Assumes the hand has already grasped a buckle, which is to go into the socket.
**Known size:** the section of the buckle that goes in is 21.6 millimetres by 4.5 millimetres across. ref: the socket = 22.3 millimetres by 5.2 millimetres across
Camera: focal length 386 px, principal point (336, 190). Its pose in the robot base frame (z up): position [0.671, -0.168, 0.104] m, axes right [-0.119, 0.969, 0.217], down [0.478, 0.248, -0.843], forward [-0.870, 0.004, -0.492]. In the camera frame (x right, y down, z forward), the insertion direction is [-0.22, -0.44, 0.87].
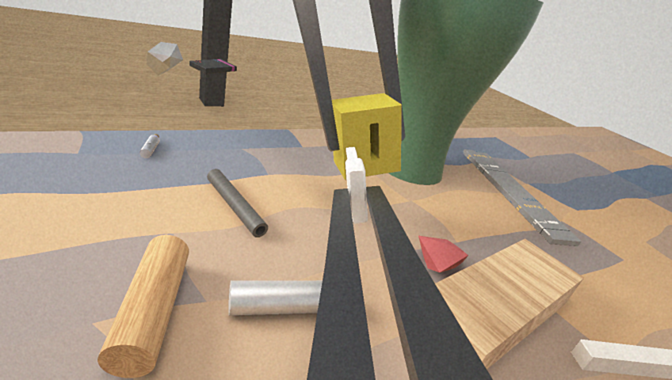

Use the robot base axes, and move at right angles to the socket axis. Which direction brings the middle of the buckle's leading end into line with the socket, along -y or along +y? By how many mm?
+y, 15 mm
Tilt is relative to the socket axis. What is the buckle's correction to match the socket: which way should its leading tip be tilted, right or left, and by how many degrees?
Left, 12 degrees
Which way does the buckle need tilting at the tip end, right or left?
Left
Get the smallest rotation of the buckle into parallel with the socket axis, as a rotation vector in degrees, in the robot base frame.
[-2, 2, 12]
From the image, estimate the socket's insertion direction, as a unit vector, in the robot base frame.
[-0.94, -0.32, -0.11]
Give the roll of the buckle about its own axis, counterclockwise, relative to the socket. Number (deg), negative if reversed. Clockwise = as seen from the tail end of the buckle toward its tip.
0
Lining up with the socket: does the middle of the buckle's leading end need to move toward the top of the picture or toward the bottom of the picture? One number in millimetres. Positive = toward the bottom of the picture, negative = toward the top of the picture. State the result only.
-6
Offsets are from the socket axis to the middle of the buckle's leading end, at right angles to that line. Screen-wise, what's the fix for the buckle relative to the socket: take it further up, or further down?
Take it further up on the screen.
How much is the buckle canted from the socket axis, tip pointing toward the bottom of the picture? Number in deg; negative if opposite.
5
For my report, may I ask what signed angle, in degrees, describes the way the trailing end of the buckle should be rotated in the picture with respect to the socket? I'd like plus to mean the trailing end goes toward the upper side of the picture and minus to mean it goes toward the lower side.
-5°
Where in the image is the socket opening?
(374, 142)
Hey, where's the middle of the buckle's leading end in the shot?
(351, 165)
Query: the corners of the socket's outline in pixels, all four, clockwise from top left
(369, 123), (378, 122), (379, 159), (370, 161)
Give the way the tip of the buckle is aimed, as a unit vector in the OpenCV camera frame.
[-0.02, -0.37, 0.93]
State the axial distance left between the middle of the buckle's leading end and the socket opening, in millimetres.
16 mm
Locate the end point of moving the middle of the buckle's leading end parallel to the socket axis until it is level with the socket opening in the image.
(344, 154)
